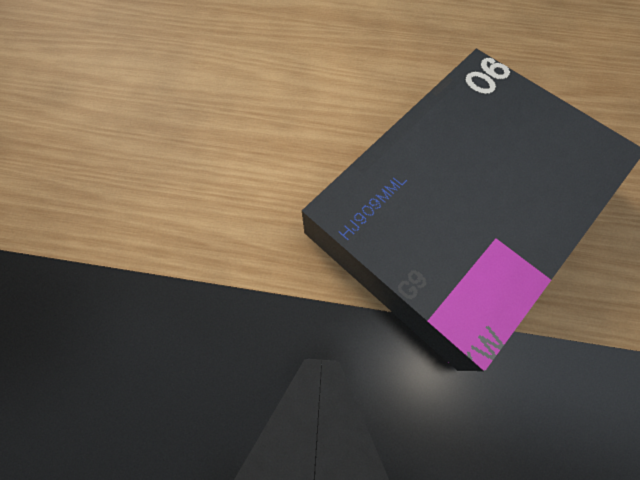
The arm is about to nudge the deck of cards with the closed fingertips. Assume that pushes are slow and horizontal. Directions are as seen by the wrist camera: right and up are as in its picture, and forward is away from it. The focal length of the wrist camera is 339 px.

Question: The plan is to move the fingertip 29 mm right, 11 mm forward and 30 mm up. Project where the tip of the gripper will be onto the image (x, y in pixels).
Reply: (414, 258)

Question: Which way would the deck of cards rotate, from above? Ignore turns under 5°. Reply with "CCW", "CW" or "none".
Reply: none
